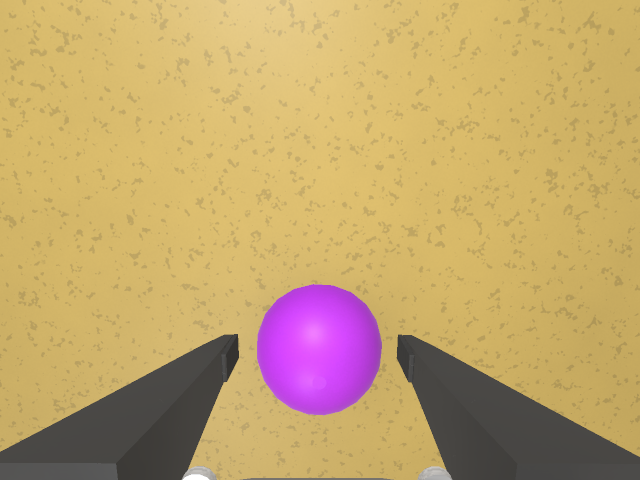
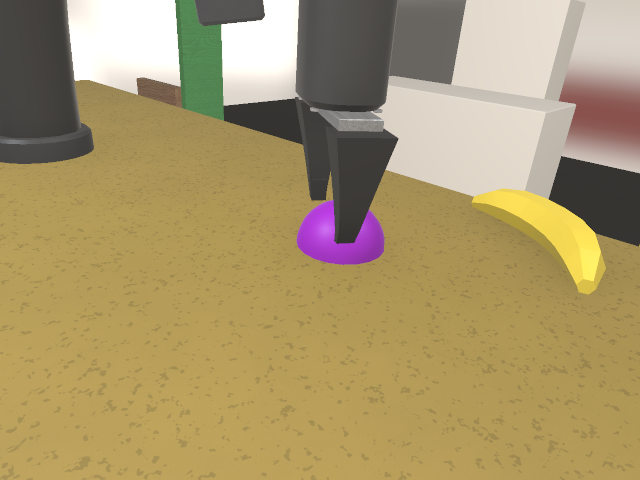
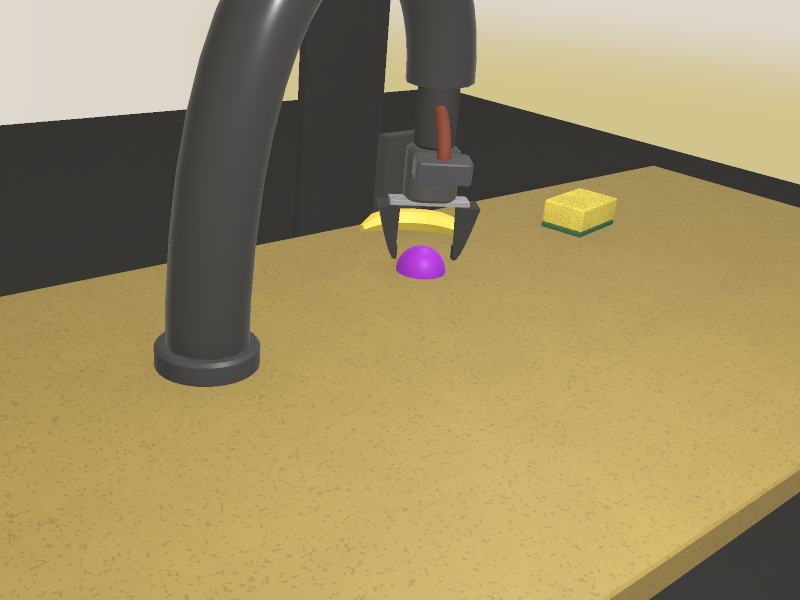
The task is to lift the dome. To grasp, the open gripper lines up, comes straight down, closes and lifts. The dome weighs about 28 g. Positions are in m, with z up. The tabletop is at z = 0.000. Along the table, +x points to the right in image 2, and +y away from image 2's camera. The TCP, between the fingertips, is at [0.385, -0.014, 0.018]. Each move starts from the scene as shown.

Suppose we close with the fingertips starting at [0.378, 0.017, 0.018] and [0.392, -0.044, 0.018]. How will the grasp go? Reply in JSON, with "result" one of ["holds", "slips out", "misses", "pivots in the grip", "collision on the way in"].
{"result": "slips out"}

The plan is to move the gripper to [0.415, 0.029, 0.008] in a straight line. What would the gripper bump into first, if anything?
The dome

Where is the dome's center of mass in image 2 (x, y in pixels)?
[341, 228]
